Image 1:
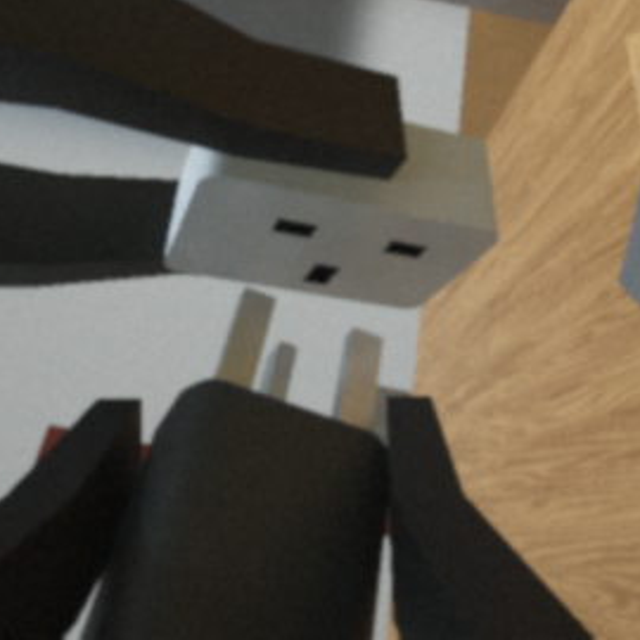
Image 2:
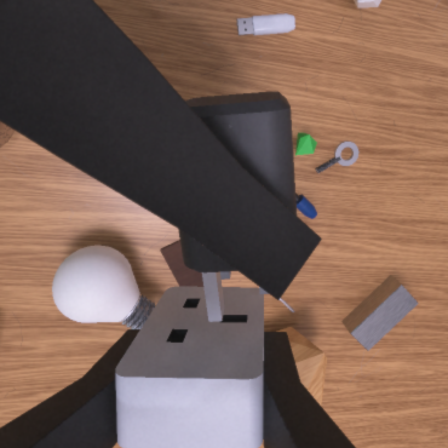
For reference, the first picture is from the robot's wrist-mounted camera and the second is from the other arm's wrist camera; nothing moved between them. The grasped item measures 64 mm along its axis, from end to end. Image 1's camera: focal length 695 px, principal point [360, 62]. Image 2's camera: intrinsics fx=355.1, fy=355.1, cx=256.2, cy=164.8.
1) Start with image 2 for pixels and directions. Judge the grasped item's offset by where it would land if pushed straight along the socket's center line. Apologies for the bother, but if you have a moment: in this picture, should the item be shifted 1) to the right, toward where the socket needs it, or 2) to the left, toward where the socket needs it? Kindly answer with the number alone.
2
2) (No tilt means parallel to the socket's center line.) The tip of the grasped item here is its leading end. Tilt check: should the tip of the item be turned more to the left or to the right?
left
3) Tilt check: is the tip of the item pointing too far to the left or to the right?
right
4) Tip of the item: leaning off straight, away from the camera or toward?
Away
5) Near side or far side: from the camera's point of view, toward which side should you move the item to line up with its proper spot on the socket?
Far side
